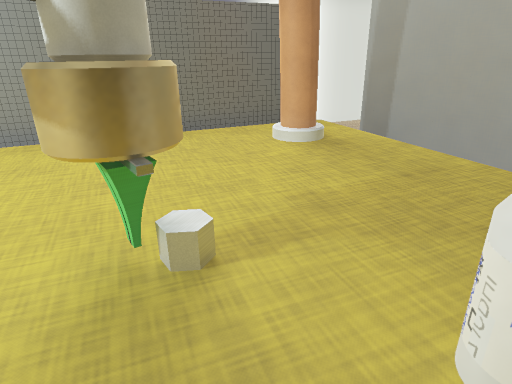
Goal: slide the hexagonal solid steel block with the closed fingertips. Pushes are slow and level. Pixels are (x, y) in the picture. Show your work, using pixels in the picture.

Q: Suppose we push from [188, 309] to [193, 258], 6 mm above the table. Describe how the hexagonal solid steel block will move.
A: Center of mass: [186, 238]
Looking along the push, its line passes 5 mm right of the center of mass.
Pushing on the right turns it counterclockwise.
Answer: It slides, and turns counterclockwise by about 15° (seen from above).
